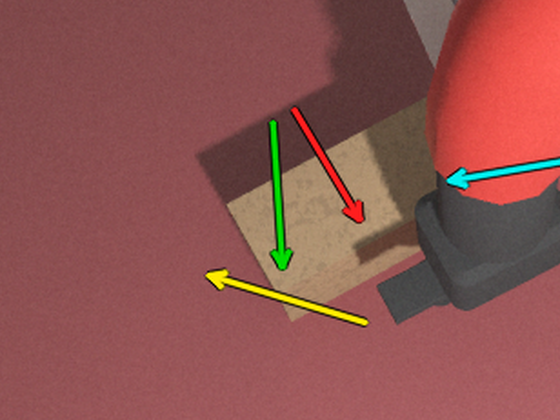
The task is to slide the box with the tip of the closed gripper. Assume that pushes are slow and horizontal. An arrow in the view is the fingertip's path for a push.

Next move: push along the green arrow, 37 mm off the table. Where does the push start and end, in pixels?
From [273, 122] to [282, 266]

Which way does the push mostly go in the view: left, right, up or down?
down

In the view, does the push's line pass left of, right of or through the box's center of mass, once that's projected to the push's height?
Left of it

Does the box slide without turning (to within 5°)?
No.
